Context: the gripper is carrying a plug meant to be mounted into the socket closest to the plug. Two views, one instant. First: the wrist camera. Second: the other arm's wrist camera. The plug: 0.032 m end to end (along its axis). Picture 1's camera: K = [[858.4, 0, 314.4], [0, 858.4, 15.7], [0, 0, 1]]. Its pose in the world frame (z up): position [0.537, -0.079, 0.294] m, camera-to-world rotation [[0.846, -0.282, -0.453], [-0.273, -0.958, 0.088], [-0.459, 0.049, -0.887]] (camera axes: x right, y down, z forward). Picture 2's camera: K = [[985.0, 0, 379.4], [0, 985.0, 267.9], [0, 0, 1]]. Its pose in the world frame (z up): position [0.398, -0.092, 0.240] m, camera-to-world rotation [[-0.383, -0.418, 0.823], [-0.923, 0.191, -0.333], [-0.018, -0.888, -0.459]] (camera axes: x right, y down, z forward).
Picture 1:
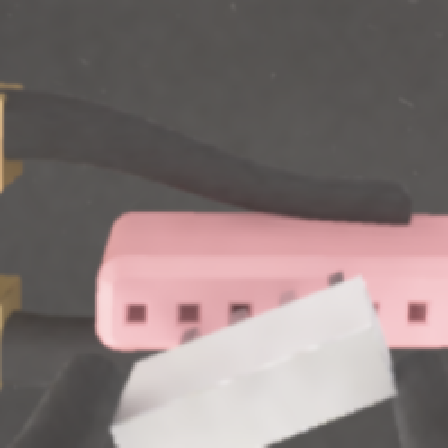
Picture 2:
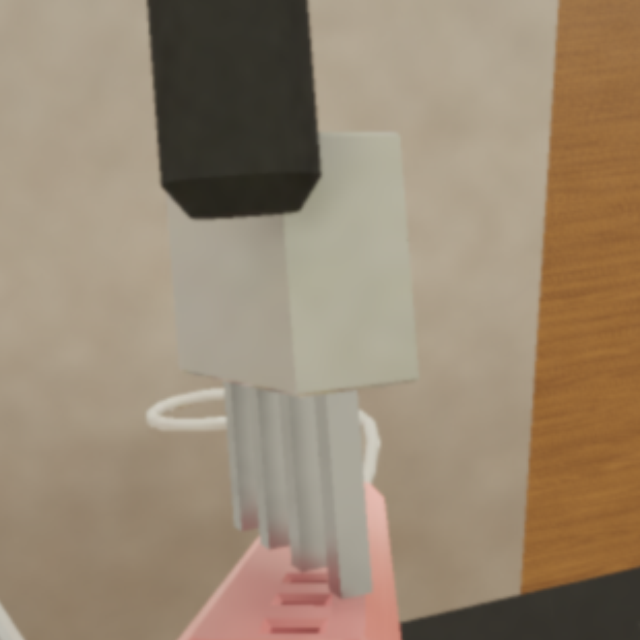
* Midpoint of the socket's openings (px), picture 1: (214, 314)
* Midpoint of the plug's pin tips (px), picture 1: (265, 308)
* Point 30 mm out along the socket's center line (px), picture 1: (217, 430)
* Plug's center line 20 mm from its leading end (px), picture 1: (259, 365)
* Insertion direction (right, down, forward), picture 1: [-0.12, -0.12, 0.98]
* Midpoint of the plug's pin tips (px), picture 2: (293, 554)
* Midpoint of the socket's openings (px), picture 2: (306, 587)
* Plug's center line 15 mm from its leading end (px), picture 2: (279, 372)
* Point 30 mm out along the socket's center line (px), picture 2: (313, 192)
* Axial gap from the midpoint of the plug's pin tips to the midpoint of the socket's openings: 1.2 mm
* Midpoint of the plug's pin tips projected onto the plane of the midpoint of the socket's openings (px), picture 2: (293, 569)
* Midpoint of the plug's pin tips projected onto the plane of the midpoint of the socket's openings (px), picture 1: (264, 304)
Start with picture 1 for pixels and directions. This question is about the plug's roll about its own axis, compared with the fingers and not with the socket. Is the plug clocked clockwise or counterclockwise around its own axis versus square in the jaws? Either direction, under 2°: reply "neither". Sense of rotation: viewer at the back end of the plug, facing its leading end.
Counterclockwise
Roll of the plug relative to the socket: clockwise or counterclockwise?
Counterclockwise
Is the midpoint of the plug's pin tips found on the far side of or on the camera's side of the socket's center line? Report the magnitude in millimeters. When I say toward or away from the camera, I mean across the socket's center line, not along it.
0.6 mm to the camera's side
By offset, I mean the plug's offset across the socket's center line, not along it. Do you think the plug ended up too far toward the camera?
Yes
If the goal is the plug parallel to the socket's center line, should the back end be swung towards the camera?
No
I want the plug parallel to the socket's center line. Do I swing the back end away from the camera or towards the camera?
Away
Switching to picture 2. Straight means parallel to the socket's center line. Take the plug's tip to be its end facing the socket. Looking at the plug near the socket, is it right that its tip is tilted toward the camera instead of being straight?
No
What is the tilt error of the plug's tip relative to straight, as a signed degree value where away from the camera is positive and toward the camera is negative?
+6°
